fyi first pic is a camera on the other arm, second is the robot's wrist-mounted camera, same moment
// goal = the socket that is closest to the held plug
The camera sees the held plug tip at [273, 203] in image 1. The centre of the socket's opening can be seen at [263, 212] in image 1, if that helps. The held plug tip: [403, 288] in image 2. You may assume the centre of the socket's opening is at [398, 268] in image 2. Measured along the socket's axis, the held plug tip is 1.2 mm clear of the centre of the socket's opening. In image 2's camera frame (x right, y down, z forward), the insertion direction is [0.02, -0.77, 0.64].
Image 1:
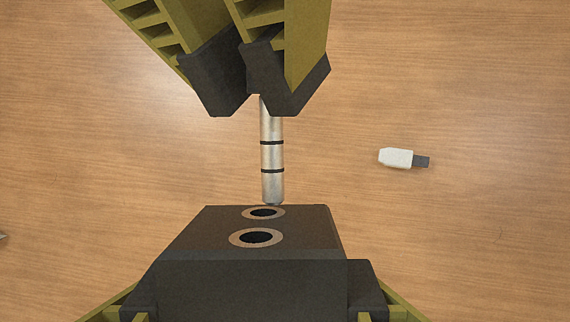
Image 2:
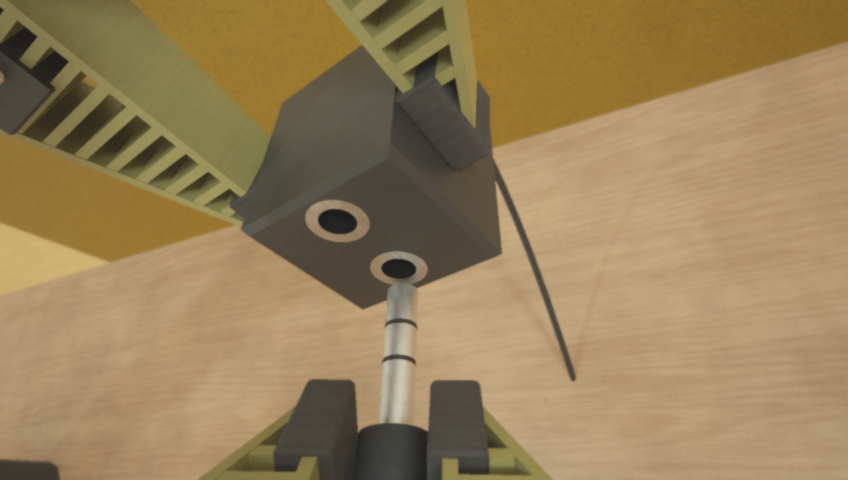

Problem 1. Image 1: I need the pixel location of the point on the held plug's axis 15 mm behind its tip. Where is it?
[271, 149]
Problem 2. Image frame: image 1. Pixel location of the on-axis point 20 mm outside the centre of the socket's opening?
[261, 136]
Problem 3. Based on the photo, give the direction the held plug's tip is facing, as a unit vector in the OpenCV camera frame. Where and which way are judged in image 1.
[0.02, 0.99, 0.14]
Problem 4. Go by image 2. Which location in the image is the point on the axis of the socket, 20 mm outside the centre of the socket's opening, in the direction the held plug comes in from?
[392, 361]
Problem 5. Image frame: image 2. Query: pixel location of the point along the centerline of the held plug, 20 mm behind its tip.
[398, 379]
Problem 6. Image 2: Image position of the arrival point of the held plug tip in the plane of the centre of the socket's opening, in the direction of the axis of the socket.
[403, 283]
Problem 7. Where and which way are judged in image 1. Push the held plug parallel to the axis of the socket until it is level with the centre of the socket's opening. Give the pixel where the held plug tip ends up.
[273, 207]
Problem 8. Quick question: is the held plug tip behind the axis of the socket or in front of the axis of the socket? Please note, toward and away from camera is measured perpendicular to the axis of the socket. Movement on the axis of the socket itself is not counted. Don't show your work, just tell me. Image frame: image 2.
behind
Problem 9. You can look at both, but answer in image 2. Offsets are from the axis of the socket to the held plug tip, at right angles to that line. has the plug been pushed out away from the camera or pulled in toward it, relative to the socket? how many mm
pushed out away from the camera, 5 mm
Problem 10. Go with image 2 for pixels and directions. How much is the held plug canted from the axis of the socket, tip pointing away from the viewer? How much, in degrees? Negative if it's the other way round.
0
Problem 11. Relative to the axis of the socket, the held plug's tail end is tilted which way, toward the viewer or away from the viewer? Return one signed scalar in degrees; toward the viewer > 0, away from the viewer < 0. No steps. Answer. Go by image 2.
0
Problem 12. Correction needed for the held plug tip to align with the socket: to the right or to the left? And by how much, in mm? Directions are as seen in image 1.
3 mm left
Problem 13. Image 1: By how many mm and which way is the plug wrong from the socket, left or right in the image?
3 mm right
